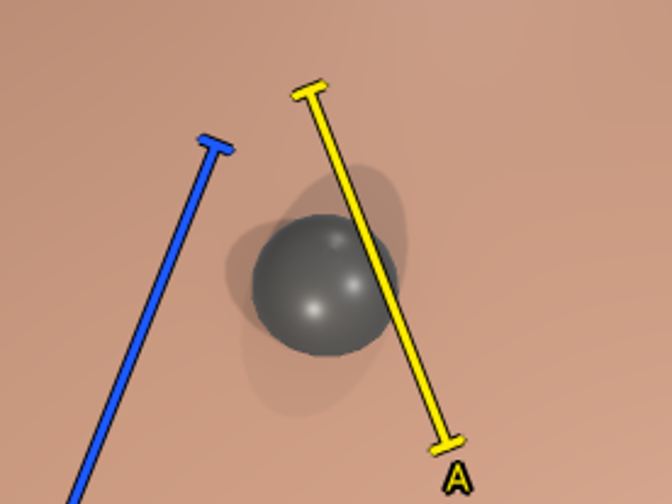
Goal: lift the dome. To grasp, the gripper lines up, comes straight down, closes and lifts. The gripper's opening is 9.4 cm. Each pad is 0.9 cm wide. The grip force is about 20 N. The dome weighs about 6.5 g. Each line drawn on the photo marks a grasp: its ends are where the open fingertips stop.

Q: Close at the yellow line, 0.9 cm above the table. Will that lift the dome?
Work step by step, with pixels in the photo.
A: Open fingertips: [309, 90] and [447, 445]
Way in: clear.
The fingers overlap it by 0.7 cm from their tips.
They meet a corner or a slope.
That's too steep for friction to hold.
Answer: No
